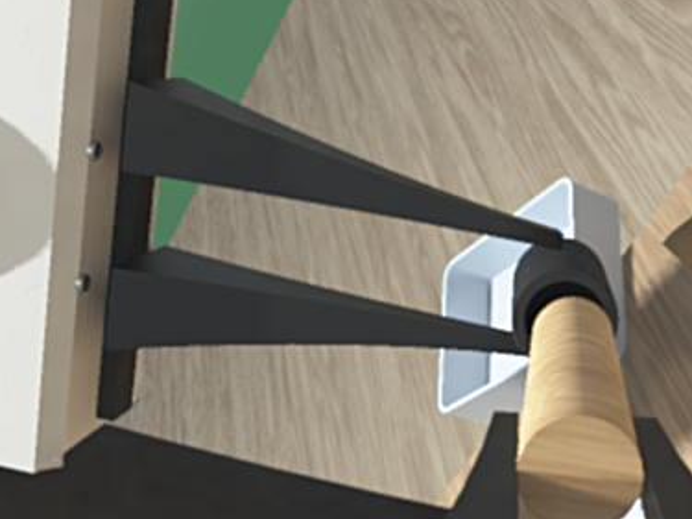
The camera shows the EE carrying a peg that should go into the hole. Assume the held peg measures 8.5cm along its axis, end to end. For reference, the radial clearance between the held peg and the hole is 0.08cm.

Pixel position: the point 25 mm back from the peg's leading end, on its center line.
[574, 365]

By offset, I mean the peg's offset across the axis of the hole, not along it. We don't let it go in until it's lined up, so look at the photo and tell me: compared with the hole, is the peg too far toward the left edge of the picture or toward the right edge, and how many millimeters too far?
Toward the right edge, 1 mm

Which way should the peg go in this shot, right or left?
It should go left.

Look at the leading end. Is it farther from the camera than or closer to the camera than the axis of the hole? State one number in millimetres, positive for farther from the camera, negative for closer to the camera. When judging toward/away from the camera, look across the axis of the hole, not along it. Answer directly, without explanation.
0

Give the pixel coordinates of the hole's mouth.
[564, 320]

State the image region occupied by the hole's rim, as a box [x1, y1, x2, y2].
[523, 281, 605, 359]

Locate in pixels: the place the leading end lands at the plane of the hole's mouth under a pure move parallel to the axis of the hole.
[570, 320]

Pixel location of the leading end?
[572, 336]

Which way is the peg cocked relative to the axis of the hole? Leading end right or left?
right

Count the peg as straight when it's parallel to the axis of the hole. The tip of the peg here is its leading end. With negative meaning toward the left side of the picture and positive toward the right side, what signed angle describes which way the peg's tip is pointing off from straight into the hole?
+2°

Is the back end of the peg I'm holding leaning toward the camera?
Yes.

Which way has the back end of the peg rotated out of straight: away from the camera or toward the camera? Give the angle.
Toward the camera, 4°

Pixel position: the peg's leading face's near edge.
[566, 298]
